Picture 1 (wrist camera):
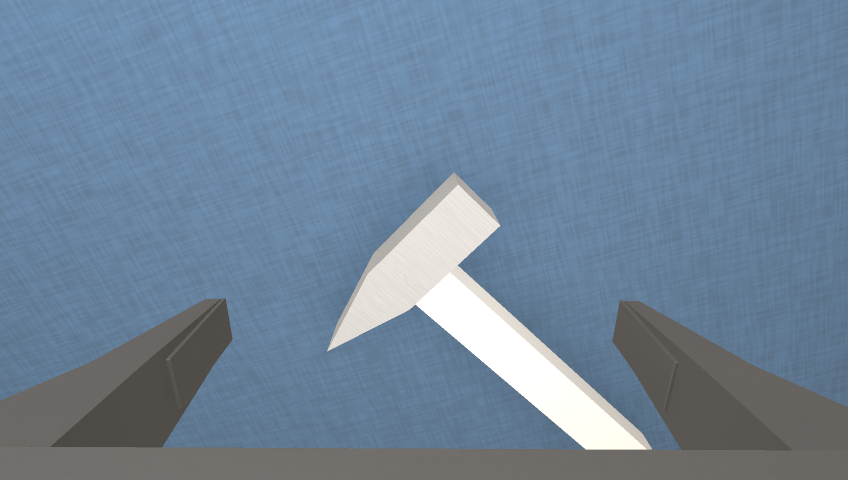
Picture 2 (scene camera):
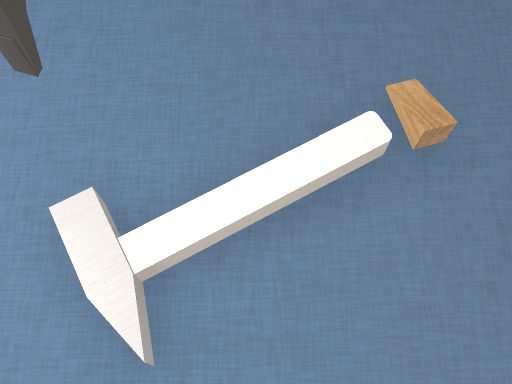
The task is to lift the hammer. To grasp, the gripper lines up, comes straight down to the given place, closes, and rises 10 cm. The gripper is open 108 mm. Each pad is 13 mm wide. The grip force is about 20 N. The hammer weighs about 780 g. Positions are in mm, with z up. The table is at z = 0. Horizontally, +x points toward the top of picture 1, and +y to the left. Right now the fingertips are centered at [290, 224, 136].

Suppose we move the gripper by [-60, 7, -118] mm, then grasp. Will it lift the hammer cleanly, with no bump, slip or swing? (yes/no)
no
